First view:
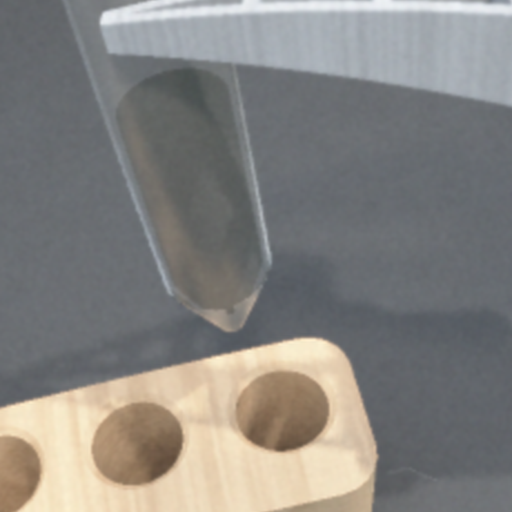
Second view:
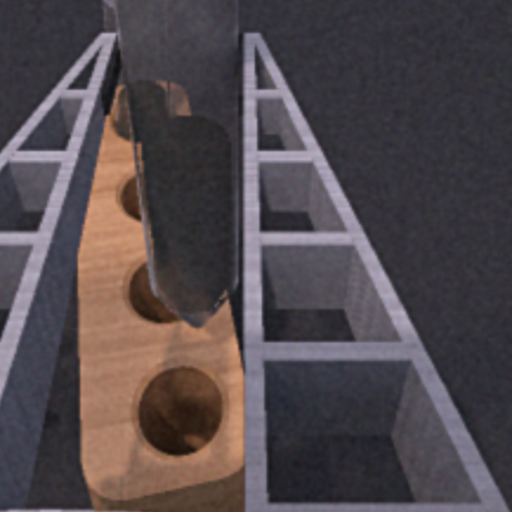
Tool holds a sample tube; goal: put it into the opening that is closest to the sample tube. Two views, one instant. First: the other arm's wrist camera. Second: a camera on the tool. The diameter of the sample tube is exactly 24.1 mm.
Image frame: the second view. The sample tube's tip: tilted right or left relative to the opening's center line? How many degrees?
Right, 1.6 deg

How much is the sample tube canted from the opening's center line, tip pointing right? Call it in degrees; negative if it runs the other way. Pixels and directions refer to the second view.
1.6

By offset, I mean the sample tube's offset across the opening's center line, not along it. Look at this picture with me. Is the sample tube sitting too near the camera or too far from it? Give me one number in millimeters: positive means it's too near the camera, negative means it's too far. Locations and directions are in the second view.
-9.7 mm

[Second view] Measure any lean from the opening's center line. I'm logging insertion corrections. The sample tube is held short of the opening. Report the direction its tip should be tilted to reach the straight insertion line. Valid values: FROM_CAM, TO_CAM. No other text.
FROM_CAM

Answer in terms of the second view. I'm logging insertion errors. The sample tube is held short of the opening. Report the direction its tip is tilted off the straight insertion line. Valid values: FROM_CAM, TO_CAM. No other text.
TO_CAM

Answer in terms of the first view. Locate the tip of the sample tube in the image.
[232, 321]

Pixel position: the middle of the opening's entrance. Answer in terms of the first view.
[281, 406]

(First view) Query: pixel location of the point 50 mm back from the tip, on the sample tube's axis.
[191, 175]

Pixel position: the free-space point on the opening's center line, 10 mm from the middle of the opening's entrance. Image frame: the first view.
[279, 386]

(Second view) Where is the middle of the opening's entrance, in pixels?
[180, 406]

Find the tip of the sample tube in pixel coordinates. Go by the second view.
[197, 318]

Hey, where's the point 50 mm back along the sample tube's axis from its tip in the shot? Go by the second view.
[189, 200]

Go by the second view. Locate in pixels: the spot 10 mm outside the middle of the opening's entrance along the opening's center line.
[179, 391]

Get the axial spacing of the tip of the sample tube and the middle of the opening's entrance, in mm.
32.3 mm

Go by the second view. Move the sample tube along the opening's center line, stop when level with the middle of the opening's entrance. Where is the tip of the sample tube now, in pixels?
[198, 372]

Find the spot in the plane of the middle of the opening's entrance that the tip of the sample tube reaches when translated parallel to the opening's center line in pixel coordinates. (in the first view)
[244, 392]
